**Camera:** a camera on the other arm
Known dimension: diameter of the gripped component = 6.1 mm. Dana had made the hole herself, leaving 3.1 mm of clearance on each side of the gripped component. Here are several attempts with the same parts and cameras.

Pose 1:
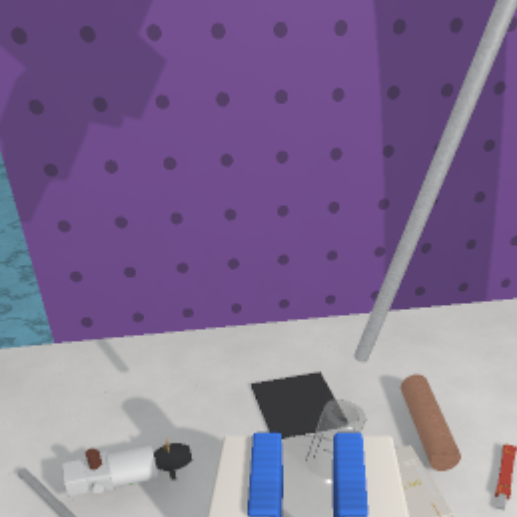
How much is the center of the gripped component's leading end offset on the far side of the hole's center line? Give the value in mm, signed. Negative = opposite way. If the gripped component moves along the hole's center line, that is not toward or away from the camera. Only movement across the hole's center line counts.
10.8
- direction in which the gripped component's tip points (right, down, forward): [-0.28, 0.73, 0.62]

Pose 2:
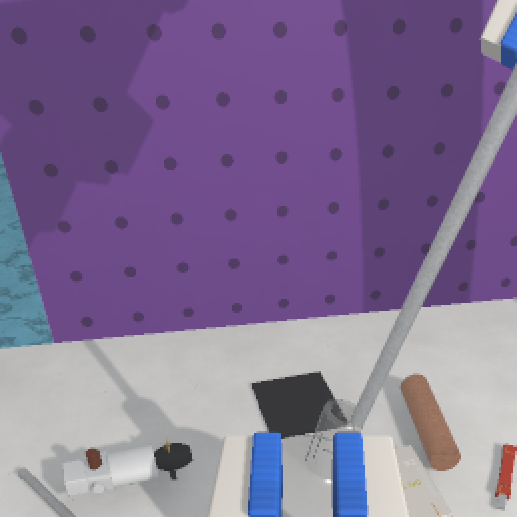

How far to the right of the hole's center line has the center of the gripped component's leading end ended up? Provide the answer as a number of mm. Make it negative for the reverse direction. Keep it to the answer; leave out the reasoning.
5.9

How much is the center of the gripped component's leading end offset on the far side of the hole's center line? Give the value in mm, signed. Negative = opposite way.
-4.9

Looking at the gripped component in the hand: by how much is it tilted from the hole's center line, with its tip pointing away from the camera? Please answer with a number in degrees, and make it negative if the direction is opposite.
1
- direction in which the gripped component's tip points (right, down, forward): [-0.29, 0.70, 0.65]

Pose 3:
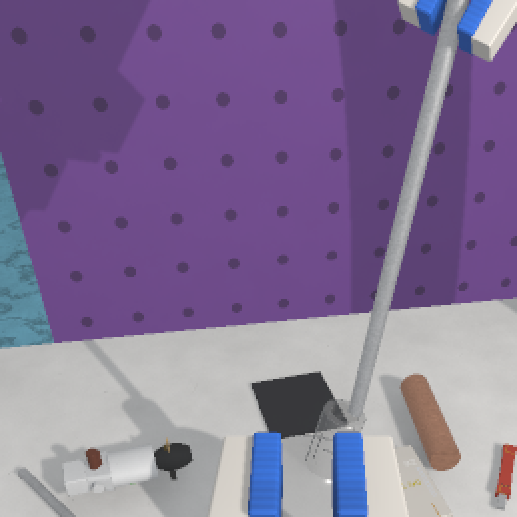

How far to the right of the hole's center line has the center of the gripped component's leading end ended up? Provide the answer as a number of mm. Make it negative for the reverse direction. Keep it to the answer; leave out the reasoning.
3.9

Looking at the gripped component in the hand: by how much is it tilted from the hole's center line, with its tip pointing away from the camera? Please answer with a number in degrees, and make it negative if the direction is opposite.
-2
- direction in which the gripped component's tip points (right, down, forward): [-0.16, 0.79, 0.59]

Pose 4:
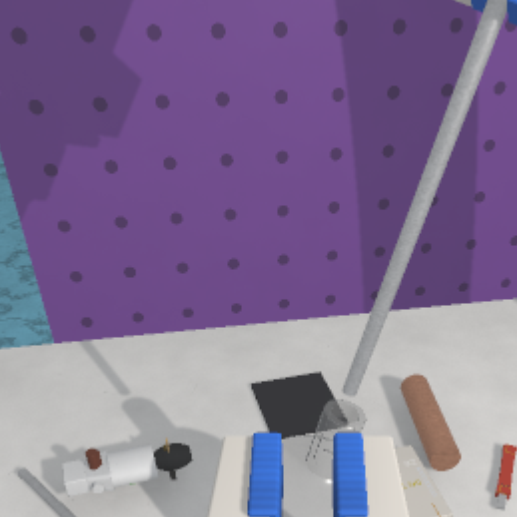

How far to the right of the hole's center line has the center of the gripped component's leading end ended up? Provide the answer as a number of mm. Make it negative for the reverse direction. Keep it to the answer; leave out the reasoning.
-1.6

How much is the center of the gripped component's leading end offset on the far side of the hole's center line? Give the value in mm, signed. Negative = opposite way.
-0.6

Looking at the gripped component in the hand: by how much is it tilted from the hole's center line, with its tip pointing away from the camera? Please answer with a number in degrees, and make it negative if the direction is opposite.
0
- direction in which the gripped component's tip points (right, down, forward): [-0.25, 0.74, 0.63]

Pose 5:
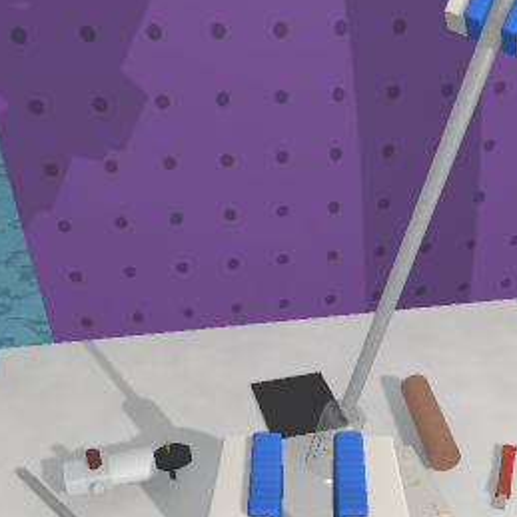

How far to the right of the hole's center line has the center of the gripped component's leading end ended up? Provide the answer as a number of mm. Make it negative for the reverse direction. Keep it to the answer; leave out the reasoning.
0.0

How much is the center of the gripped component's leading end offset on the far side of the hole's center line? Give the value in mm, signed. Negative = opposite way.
0.0

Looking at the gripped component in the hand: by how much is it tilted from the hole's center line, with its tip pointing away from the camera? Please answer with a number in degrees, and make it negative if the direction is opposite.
0
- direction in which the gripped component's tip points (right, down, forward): [-0.25, 0.74, 0.63]

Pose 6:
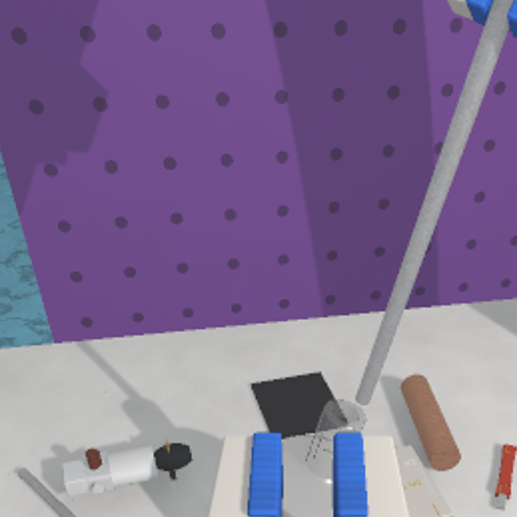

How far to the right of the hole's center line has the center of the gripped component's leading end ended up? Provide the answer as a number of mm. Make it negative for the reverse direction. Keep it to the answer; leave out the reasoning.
4.6

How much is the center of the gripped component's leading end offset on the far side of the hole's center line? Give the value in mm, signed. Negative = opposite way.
-1.5

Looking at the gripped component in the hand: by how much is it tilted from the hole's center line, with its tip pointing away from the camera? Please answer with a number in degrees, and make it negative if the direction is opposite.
7
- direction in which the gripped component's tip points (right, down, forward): [-0.19, 0.67, 0.71]
